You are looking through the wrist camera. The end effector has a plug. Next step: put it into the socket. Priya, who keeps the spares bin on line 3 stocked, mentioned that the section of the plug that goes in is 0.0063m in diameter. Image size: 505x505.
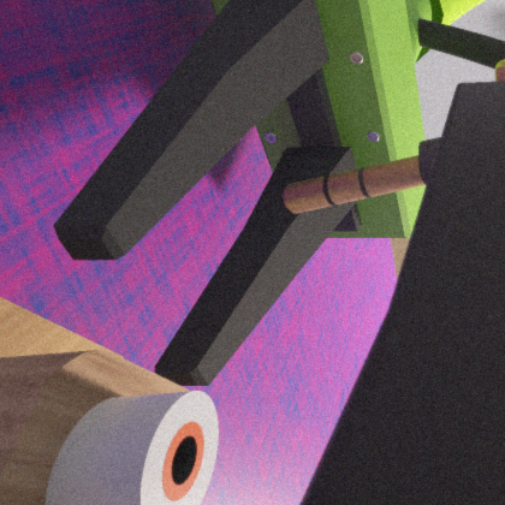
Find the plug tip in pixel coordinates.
[289, 199]

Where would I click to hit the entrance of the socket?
[184, 459]

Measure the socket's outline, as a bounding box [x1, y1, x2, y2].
[170, 435, 196, 485]

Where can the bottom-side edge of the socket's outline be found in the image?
[182, 484]

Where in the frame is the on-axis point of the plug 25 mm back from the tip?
[404, 174]

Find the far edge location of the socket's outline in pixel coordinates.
[196, 453]

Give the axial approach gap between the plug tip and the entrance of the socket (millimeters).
11.7 mm

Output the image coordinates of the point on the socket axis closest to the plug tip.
[256, 453]

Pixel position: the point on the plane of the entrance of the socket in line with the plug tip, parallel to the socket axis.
[232, 203]

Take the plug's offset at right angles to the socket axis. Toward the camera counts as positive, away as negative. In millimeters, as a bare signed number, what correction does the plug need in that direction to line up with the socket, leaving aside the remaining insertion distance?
8.2

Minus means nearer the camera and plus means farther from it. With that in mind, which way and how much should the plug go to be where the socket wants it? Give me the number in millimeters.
-8.2 mm

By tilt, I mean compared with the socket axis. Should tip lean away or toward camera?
toward

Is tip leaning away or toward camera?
away
